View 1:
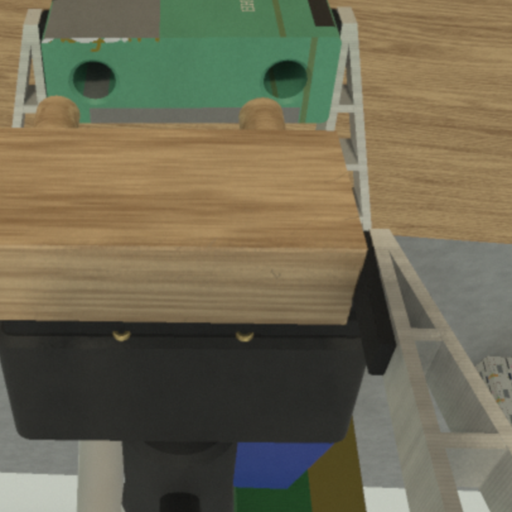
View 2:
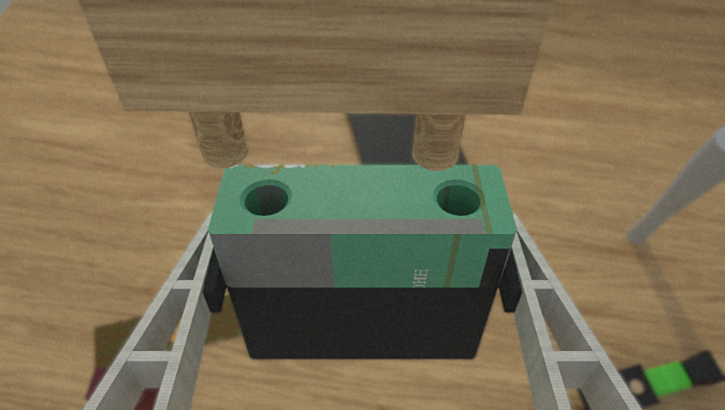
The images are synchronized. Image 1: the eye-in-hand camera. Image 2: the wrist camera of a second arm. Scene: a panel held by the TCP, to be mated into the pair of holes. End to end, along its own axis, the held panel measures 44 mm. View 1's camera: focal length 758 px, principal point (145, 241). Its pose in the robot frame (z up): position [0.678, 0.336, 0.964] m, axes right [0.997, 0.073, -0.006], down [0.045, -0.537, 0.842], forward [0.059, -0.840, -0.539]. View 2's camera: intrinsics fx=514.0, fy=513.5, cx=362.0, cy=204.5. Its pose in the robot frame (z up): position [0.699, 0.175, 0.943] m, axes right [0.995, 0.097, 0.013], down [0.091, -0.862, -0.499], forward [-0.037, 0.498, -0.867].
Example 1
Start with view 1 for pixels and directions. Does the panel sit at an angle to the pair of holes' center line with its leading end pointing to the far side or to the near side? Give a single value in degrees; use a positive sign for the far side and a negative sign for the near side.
-1.9
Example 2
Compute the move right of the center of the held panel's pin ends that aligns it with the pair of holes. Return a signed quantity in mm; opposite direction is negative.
+6
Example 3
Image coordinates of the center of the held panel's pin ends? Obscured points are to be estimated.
(159, 113)
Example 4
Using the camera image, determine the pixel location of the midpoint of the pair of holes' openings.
(189, 82)
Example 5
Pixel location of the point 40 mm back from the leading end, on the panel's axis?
(156, 267)
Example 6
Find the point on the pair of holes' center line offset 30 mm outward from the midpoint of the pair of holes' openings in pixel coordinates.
(192, 175)
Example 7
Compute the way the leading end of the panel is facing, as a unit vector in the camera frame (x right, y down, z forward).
[0.02, -0.70, 0.71]
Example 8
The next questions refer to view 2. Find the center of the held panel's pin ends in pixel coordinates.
(330, 156)
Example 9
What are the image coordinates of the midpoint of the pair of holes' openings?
(362, 197)
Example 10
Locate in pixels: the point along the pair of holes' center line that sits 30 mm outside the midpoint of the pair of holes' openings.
(362, 60)
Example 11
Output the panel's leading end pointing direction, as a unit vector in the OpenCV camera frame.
[0.00, 0.68, 0.74]
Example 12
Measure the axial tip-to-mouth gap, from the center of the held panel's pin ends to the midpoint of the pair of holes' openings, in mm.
11 mm
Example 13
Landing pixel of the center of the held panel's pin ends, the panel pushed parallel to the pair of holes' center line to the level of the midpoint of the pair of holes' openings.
(332, 197)
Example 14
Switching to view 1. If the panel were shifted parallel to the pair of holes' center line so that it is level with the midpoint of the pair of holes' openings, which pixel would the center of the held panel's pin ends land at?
(159, 83)
